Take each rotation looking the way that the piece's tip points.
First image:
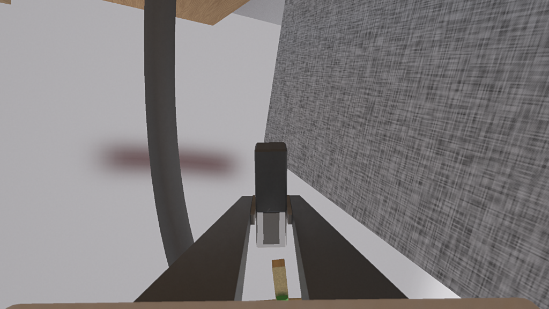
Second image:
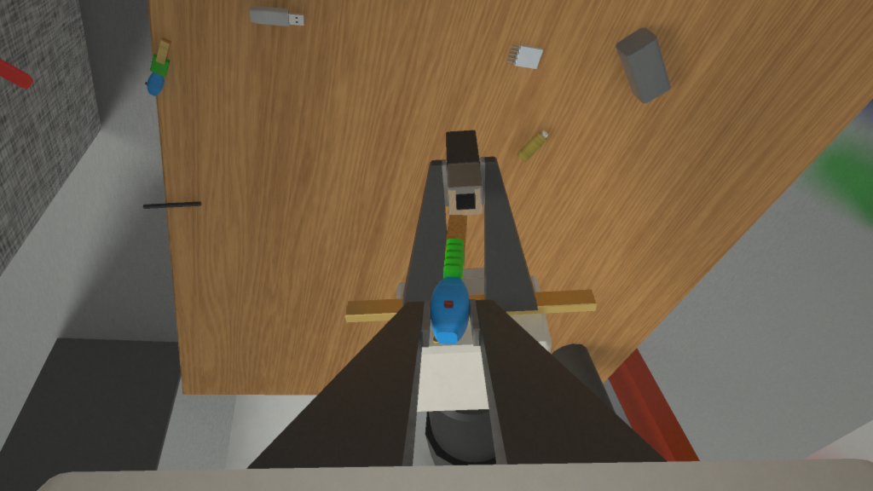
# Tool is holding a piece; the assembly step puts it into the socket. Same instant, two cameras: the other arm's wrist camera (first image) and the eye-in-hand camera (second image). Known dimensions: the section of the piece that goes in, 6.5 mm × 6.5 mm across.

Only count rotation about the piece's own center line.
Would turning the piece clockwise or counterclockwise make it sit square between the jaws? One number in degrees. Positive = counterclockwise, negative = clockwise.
0
